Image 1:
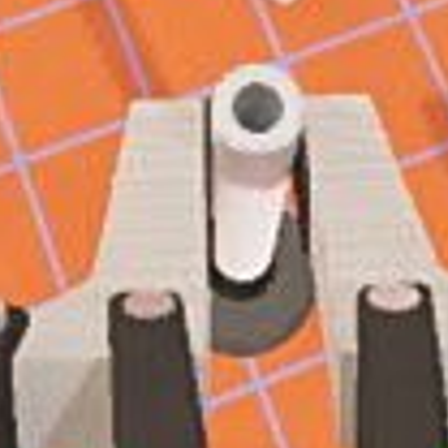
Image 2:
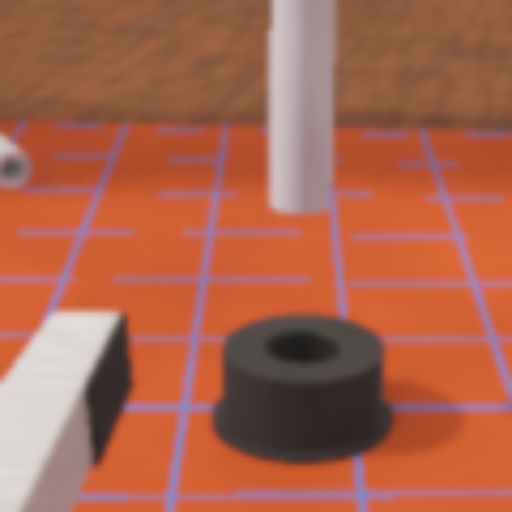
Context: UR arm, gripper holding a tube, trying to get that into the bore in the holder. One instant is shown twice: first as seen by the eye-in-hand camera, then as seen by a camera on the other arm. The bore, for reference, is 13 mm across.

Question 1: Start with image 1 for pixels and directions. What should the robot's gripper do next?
Shift the tube 1 mm up in the image. Then slide it straight in.
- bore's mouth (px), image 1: [240, 266]
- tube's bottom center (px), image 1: [242, 250]
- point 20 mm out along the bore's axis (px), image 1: [242, 249]
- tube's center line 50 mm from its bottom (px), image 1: [248, 197]
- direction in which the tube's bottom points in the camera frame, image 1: [0.00, 0.35, 0.94]
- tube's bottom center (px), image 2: [301, 203]
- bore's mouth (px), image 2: [304, 346]
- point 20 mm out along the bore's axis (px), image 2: [307, 236]
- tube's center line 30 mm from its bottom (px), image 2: [303, 26]
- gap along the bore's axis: 26 mm
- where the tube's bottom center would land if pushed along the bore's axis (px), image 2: [297, 345]
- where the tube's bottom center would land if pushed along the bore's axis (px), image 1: [241, 272]
